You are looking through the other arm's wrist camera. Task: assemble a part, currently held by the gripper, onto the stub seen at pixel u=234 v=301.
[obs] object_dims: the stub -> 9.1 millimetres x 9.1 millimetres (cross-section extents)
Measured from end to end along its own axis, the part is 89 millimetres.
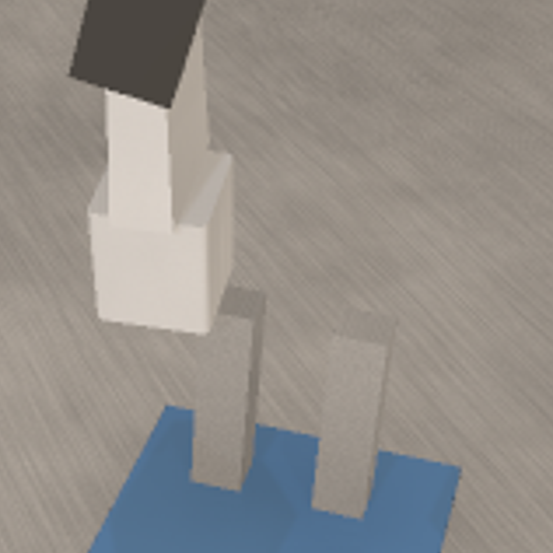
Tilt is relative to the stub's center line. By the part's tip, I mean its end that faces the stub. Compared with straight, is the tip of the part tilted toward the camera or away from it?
The tip is tilted 9° away from the camera.
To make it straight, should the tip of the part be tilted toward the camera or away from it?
The tip should be tilted 9° toward the camera.
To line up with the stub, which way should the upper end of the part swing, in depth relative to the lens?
Away from the lens
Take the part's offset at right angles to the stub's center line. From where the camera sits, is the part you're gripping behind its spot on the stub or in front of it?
In front
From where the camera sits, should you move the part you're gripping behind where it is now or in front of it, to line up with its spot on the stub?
Behind
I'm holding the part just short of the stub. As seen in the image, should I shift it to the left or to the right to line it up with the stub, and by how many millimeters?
To the right, 11.4 mm
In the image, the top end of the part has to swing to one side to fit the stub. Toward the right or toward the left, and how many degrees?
Toward the right, 4°
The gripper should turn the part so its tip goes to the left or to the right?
So the tip goes to the left.
